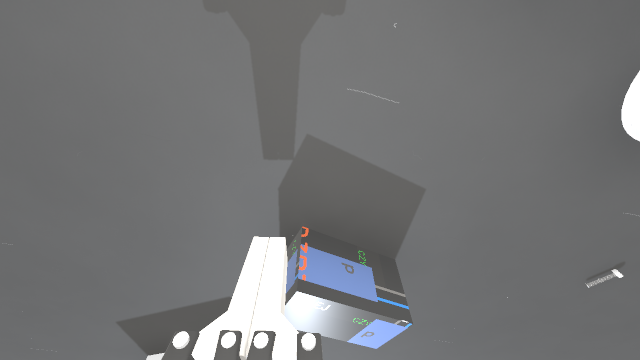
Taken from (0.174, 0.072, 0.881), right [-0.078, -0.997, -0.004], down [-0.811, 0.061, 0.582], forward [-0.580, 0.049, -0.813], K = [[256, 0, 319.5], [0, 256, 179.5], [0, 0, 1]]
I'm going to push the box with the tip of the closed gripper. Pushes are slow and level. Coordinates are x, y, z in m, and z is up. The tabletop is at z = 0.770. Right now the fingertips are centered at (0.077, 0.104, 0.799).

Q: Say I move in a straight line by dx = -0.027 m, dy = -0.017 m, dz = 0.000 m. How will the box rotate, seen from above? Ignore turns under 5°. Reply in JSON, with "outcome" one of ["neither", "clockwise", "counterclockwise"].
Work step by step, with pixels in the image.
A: The push goes from (271, 249) to (312, 280).
In the image, it goes mostly right.
The center of mass is at (339, 288). Projected to the push's height, it's at (340, 300).
The push's line passes through the center of mass.
Pushing right, through the center of mass, slides it with almost no turn.
Answer: {"outcome": "neither"}

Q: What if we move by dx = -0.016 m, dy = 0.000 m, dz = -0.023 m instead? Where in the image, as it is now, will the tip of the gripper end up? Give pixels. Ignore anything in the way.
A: (282, 236)

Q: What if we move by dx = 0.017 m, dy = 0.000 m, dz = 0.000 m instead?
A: (264, 225)

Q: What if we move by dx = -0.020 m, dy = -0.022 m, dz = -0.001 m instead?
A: (319, 270)

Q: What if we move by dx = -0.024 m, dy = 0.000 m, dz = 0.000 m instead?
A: (279, 278)
